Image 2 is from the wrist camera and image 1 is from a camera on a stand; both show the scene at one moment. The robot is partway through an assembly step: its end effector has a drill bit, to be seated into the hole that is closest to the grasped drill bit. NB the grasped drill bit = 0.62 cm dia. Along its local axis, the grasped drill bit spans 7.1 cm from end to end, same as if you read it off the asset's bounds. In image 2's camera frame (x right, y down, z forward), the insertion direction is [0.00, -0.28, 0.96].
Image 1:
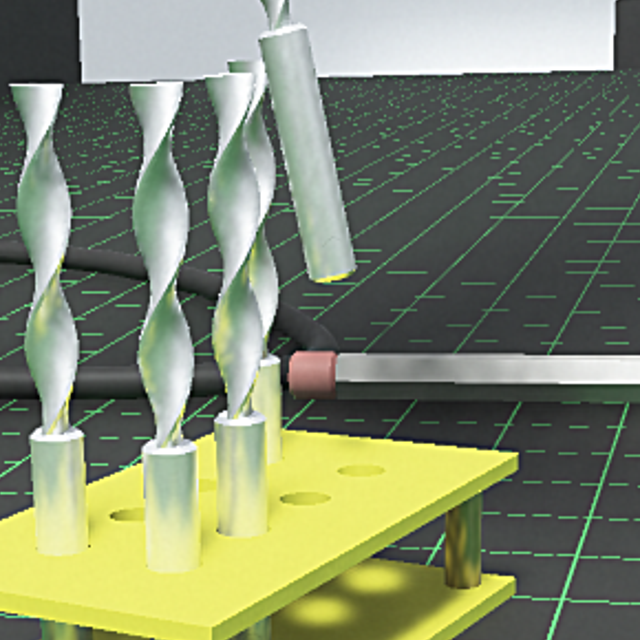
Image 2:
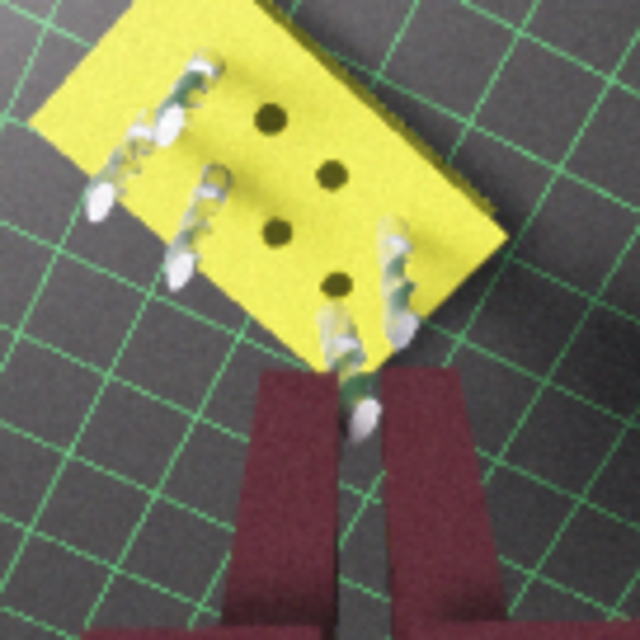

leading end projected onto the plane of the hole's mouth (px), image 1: (336, 472)
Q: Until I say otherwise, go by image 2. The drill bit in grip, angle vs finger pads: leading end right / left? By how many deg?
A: left, 3 degrees
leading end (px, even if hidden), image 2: (335, 318)
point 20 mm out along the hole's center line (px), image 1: (359, 323)
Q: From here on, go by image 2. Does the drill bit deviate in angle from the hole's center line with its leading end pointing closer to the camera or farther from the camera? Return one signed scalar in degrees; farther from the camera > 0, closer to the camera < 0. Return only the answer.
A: 11
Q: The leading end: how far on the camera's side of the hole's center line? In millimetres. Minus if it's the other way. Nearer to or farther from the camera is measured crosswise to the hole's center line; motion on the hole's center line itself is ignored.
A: 3.5
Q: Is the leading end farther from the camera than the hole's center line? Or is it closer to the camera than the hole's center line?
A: closer
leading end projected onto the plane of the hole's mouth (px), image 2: (336, 269)
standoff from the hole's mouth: 26.2 mm
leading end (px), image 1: (333, 277)
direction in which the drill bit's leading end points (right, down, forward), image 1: [0.23, 0.94, 0.26]
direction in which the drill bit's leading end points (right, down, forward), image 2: [-0.06, -0.10, 0.99]
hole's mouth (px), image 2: (337, 286)
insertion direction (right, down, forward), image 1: [0.04, 0.96, 0.29]
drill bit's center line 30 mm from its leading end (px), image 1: (284, 45)
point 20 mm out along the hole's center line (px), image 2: (336, 323)
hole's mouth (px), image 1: (361, 470)
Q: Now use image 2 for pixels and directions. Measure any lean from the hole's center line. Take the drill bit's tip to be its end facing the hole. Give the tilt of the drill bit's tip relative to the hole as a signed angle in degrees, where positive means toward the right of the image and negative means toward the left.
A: -3°
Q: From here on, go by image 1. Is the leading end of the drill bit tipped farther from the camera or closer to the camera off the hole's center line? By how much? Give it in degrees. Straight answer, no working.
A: 0 degrees
